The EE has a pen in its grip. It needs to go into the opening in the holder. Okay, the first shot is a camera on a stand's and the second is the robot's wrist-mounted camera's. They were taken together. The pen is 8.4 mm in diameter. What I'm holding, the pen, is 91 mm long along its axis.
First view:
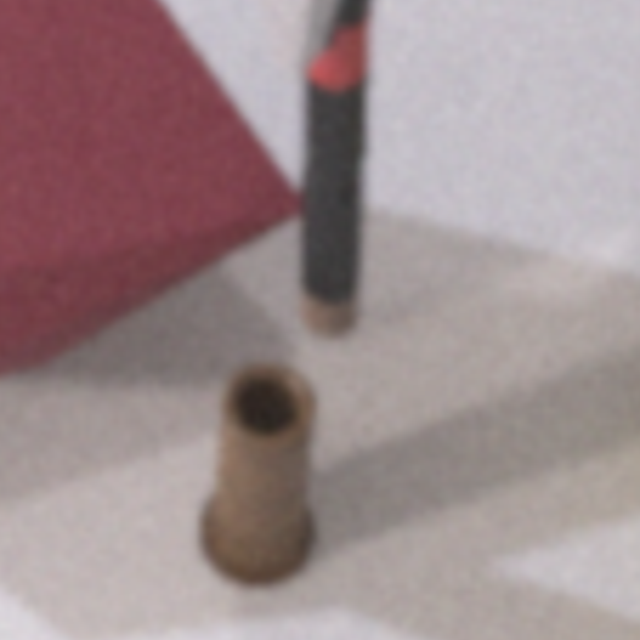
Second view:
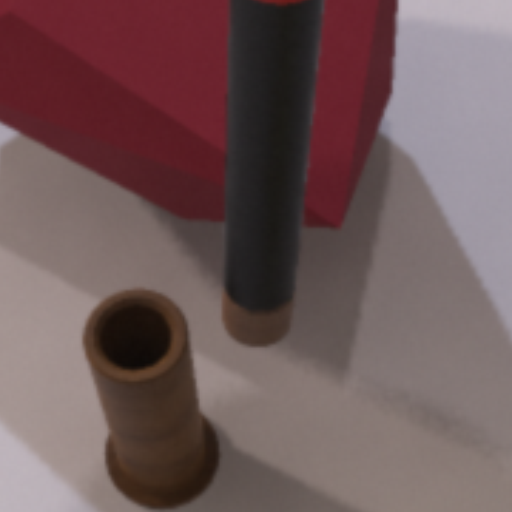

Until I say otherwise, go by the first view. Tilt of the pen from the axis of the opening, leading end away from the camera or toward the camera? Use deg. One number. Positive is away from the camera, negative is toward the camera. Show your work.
If it were straight, the pen would be seen about 28° from end-on
It's seen about 33° from end-on
Its tail end leans 33 - 28 = 5° away from the camera, so its leading end points toward the camera
Final answer: -5
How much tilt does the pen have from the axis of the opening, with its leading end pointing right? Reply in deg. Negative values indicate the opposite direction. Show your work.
Leading end at [329, 316]
50 mm back along its center line: [336, 100]
If it were straight, that would be at [351, 130]
The difference has a component of 18.2 px left
At about 7.94 px/mm, that's 18.2 / 7.94 = 2.3 mm
Its tail end leans asin(2.3 / 50) = 3° that way, so its leading end points right
Final answer: +3
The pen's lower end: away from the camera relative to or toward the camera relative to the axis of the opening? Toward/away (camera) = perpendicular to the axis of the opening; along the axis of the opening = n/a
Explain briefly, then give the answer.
The first view: leading end at [329, 316], opening at [269, 403]
The second view: leading end at [257, 321], opening at [135, 334]
Let g be the gap along the axis, d the offset away from the first view's camera, and s the offset to the right in the first view
s ≈ 6.8 mm
In the first view it looks 12.5 mm out along the axis: 0.45 g + 0.9 d - 0.01 s = 12.5
In the second view it looks 14.5 mm across the axis (right is positive): 0.96 d + 0.29 s = 14.5
Solving: g = 1.8 mm, d = 13.0 mm
Final answer: Away
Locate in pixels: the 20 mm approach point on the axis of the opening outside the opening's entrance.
[275, 334]
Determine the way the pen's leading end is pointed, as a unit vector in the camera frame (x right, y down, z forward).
[0.04, 0.68, 0.73]
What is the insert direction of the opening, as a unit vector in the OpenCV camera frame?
[0.01, 0.61, 0.79]
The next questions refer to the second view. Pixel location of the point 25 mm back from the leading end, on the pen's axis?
[264, 198]
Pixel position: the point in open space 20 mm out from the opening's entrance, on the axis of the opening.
[117, 255]
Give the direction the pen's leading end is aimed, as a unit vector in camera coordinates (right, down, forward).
[-0.05, 0.56, 0.83]
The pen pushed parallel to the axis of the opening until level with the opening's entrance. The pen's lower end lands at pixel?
[257, 327]
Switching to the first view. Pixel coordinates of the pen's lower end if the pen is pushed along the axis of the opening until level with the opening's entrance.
[328, 322]
